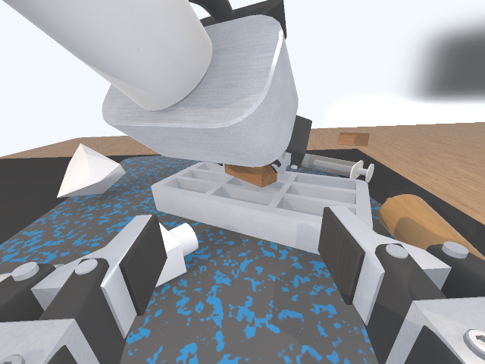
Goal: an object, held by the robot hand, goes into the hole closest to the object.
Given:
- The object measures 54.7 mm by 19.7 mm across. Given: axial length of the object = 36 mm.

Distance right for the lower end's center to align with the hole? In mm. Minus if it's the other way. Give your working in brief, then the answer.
Lower end at (249, 177), hole at (254, 183)
Gap along the axis ≈ 6.9 mm
Pushed straight in, it lands at (249, 183)
Its miss has a component of 5.3 px left
Scale that way ≈ 0.99 px/mm
Offset = 5.3 / 0.99 = 5.4 mm
=> 5.4
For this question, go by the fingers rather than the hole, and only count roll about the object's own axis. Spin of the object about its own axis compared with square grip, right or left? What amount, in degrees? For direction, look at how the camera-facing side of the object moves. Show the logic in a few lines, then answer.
Across its lower end, its midline runs from (242, 179) to (255, 174)
Square in the fingers, that would run from (245, 180) to (253, 174)
So it's rolled about 22° left
=> 22° left
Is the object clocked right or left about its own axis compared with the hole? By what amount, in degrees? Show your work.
Across its lower end, its midline runs from (242, 179) to (255, 174)
Matched to the hole, that would run from (245, 180) to (253, 174)
So it's rolled about 23° left
=> 23° left
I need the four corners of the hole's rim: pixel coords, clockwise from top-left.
(225, 183), (235, 176), (285, 183), (278, 191)
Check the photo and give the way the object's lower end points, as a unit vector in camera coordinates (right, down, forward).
[0.06, 0.92, 0.39]
